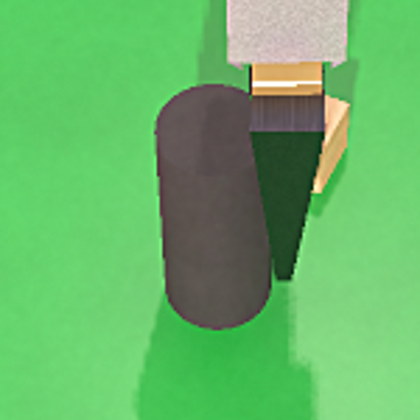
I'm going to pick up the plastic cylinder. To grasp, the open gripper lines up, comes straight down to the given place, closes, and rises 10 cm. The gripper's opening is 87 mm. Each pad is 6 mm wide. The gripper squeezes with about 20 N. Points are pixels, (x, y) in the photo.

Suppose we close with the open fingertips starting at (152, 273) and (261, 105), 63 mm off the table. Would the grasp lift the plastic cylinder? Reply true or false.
true
